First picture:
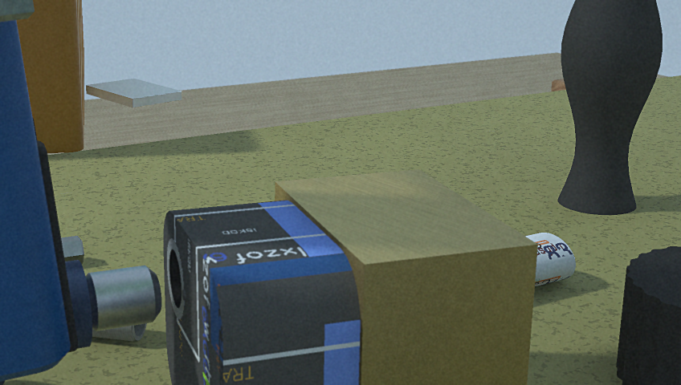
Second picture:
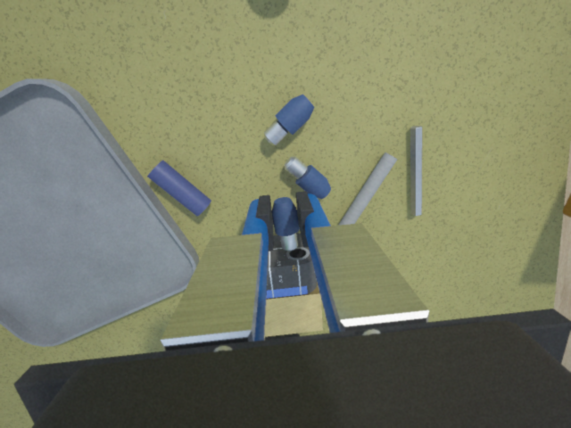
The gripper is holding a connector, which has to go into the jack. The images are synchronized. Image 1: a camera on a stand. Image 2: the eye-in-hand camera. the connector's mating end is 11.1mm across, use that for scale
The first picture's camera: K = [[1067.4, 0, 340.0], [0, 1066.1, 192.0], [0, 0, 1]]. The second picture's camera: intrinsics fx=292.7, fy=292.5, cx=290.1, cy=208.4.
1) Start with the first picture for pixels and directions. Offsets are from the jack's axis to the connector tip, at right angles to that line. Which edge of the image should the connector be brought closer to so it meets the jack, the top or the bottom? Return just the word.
top
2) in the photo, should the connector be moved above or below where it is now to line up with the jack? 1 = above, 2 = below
1
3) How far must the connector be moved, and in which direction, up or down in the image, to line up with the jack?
2.3 mm up
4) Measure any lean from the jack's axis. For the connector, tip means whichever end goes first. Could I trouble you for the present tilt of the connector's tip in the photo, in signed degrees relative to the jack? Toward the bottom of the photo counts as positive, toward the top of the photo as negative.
-2°
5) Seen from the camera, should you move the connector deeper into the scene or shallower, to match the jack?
Deeper
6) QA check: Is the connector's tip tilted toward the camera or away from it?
The tip is tilted 3° away from the camera.
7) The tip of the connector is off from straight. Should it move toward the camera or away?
toward
